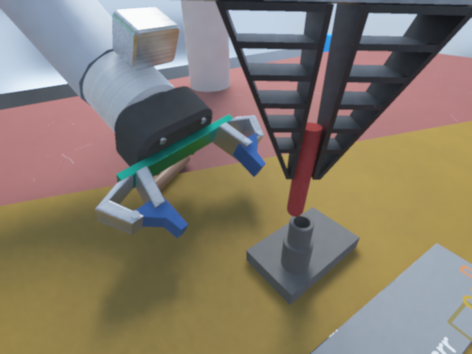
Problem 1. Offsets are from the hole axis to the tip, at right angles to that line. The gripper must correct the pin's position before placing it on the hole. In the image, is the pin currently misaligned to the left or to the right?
To the left
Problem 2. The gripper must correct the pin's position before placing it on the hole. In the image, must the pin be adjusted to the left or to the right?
To the right
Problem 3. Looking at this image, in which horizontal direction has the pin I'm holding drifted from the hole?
To the left.
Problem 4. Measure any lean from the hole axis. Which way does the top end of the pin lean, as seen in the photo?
Right
